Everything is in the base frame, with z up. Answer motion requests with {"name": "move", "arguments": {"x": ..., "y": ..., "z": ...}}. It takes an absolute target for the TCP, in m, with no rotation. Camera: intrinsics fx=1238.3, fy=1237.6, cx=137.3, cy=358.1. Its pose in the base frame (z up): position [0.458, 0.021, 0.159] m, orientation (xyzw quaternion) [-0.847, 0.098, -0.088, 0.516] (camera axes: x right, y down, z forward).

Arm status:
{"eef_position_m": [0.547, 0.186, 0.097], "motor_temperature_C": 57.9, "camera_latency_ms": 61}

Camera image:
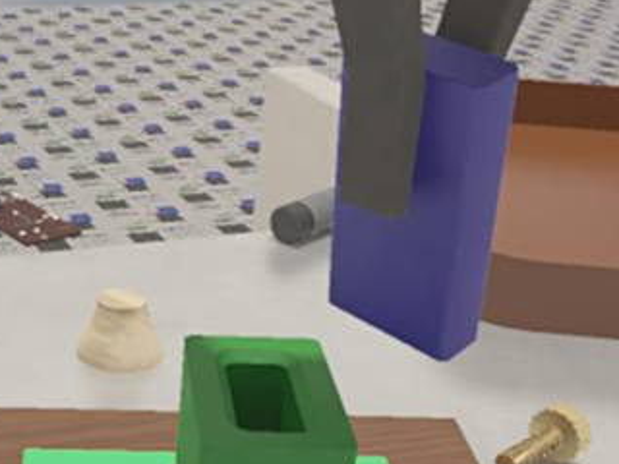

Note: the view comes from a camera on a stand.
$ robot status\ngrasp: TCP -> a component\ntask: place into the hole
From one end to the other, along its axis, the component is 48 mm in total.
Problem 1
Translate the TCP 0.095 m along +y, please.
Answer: {"name": "move", "arguments": {"x": 0.547, "y": 0.281, "z": 0.097}}
